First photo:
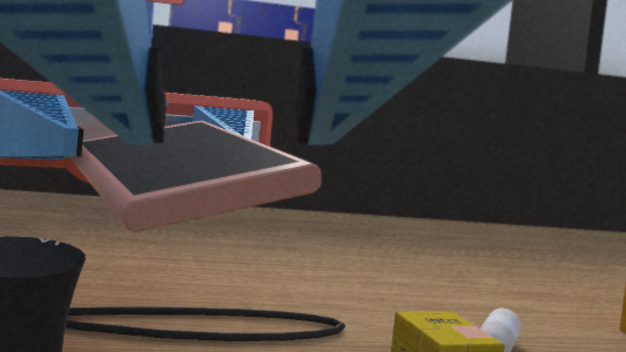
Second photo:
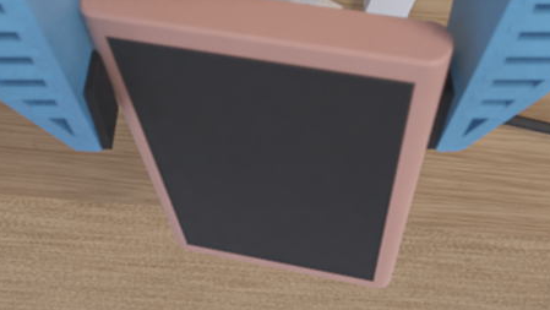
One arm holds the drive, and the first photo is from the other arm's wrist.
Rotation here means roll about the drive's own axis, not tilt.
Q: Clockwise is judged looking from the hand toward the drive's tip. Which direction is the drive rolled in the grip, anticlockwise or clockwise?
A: Clockwise
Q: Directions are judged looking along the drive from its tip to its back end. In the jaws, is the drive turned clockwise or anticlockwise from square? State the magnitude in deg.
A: 13° anticlockwise
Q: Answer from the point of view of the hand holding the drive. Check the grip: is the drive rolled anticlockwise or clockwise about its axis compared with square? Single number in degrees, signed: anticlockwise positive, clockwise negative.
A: -13
